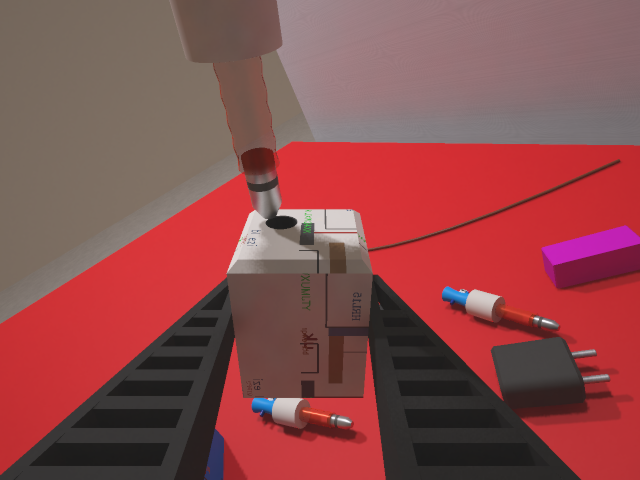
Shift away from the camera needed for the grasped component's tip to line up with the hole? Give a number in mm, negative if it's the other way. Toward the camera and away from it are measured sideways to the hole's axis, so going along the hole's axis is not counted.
-0.9
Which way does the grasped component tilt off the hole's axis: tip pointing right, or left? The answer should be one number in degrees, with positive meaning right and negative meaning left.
7
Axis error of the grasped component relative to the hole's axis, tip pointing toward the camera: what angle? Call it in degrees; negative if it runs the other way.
-9
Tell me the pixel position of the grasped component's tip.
(269, 214)
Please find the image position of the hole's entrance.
(281, 222)
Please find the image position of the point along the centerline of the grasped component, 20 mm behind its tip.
(256, 150)
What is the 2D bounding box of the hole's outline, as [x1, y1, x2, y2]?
[266, 215, 296, 228]
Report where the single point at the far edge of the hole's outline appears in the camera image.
(281, 215)
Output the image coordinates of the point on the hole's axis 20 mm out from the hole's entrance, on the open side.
(278, 154)
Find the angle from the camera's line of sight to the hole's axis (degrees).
65°
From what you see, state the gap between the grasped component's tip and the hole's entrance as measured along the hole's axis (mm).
2.1 mm
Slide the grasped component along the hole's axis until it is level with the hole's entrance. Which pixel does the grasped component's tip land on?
(270, 221)
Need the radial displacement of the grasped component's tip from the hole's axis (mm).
3.4 mm
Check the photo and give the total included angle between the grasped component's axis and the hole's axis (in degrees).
12°
